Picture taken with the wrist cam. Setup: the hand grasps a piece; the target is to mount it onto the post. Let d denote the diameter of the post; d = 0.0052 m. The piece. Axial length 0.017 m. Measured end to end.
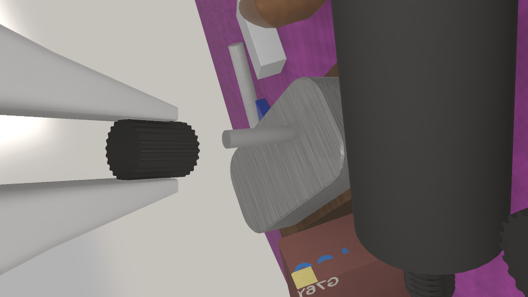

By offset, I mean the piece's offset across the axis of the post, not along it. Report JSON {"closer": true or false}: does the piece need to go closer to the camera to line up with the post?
{"closer": true}
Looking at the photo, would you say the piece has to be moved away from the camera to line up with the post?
No
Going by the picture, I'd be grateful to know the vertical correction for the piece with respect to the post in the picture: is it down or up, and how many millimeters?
Up, 2 mm
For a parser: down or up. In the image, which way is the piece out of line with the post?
down
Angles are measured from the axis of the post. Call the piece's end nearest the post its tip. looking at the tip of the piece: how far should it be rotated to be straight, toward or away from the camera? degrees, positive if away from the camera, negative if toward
-19°
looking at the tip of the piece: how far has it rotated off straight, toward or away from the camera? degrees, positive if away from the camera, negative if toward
+19°
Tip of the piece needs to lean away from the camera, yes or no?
No
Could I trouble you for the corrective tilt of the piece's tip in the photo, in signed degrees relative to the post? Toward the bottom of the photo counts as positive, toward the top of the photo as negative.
-5°
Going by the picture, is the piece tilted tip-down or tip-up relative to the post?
tip-down
